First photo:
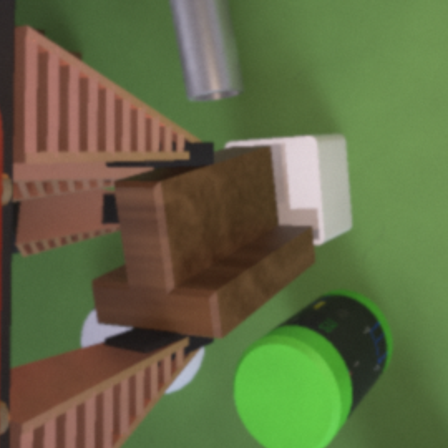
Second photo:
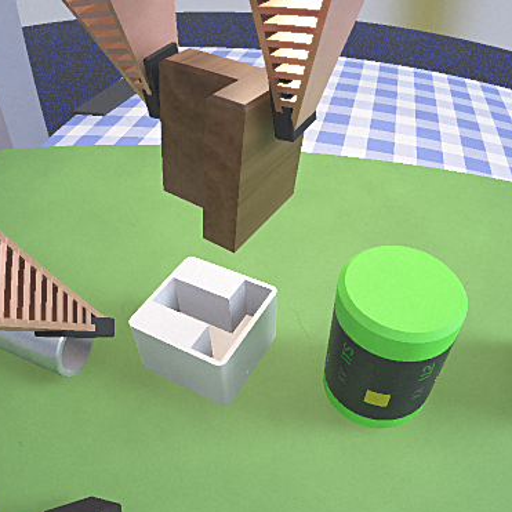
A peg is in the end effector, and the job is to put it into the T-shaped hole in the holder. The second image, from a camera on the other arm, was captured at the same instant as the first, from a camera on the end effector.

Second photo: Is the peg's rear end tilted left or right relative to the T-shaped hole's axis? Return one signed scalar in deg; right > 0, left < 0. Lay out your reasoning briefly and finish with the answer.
Leading end at (218, 202)
30 mm back along its center line: (222, 123)
If it were straight, that would be at (212, 120)
The difference has a component of 9.5 px right
At about 3.45 px/mm, that's 9.5 / 3.45 = 2.8 mm
Its rear end leans asin(2.8 / 30) = 5° that way, so its leading end points left
Answer: 5

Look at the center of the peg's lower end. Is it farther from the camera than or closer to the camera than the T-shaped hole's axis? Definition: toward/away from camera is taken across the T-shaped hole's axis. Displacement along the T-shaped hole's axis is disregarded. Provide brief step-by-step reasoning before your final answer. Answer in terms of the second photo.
The second photo: leading end at (218, 202), T-shaped hole at (203, 305)
The first photo: leading end at (260, 202), T-shaped hole at (272, 192)
Let g be the gap along the axis, d the offset away from the second photo's camera, and s the offset to the right in the second photo
s ≈ 9.0 mm
In the second photo it looks 32.7 mm out along the axis: 0.69 g + 0.73 d - 0.03 s = 32.7
In the first photo it looks 4.4 mm out along the axis: 0.54 g - 0.75 d - 0.37 s = 4.4
Solving: g = 33.3 mm, d = 13.7 mm
Answer: farther

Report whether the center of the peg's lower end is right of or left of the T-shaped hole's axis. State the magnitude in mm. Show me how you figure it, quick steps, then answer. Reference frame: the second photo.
Leading end at (218, 202), T-shaped hole at (203, 305)
Gap along the axis ≈ 33.5 mm
Pushed straight in, it lands at (225, 275)
Its miss has a component of 24.8 px right
Scale that way ≈ 2.74 px/mm
Offset = 24.8 / 2.74 = 9.1 mm
Answer: 9.1 mm right

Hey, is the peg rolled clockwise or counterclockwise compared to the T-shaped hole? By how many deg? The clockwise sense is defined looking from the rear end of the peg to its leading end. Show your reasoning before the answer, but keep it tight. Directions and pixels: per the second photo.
Across its leading end, its midline runs from (178, 184) to (262, 222)
Matched to the T-shaped hole, that would run from (177, 186) to (263, 221)
So it's rolled about 3° clockwise
Answer: 3 deg clockwise

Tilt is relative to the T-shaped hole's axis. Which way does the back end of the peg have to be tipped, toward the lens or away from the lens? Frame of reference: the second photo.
Away from the lens

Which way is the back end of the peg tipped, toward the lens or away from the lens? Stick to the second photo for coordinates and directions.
Toward the lens
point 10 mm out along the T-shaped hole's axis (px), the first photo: (257, 196)
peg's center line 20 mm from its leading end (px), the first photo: (220, 221)
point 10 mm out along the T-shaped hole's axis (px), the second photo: (200, 285)
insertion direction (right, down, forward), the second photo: [0.00, 0.64, 0.77]
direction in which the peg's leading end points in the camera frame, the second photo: [-0.11, 0.59, 0.80]
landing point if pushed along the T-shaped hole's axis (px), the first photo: (311, 187)

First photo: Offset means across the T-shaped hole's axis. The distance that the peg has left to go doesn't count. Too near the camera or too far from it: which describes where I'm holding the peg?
Too near the camera.

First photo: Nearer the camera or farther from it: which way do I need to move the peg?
Farther from it.
